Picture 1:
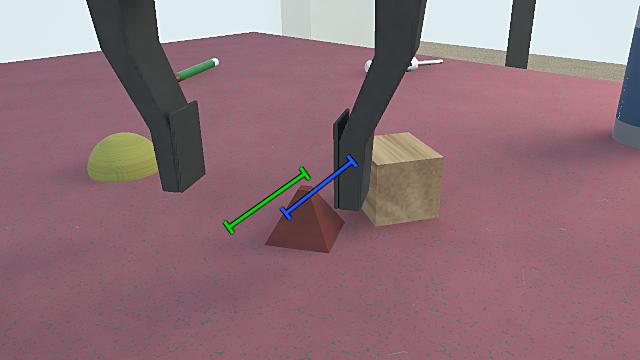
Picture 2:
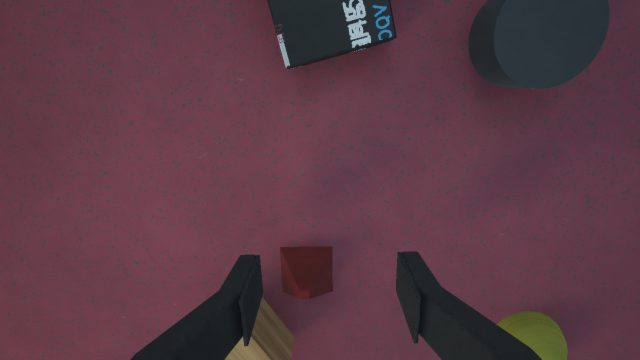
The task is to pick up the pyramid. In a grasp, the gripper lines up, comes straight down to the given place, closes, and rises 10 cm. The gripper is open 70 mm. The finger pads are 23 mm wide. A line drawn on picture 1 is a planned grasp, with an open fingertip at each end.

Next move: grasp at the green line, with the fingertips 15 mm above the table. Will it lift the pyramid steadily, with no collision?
No.
